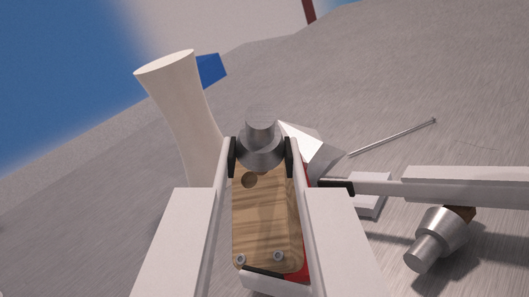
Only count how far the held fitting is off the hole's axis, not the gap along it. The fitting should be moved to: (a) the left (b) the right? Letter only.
a
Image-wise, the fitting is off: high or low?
High
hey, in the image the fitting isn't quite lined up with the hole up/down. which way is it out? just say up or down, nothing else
up
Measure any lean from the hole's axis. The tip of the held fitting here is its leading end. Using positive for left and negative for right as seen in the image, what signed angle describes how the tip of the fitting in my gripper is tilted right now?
22°
